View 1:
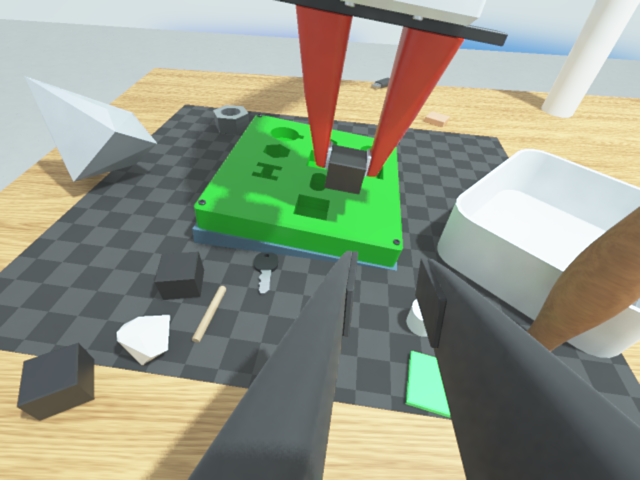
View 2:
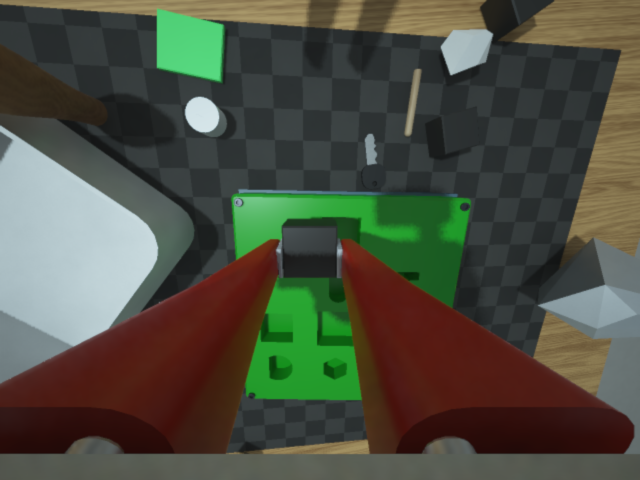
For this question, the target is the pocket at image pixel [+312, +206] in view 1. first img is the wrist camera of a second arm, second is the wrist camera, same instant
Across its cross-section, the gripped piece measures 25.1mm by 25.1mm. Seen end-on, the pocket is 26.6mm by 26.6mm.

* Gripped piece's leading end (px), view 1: [342, 182]
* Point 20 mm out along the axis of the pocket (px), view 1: [315, 186]
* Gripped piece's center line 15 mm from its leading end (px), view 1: [346, 164]
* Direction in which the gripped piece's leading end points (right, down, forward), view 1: [-0.15, 0.70, 0.70]
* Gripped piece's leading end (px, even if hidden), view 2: [311, 241]
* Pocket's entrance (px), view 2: [340, 236]
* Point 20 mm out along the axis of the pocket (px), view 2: [343, 243]
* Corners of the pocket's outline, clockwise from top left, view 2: [322, 216], [361, 217], [359, 255], [321, 254]
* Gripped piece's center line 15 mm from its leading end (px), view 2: [310, 248]
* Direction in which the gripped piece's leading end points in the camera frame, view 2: [0.00, -0.25, 0.97]
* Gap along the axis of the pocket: 32 mm
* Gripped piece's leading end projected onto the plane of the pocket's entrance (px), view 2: [313, 229]
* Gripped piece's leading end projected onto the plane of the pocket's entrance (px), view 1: [334, 215]

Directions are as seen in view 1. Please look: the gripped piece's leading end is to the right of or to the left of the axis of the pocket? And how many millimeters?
19 mm right

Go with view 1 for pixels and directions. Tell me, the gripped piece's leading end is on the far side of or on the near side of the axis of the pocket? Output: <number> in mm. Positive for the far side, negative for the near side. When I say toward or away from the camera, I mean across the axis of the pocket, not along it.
-5

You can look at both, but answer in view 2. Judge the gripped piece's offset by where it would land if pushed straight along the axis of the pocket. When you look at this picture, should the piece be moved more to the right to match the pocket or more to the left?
right
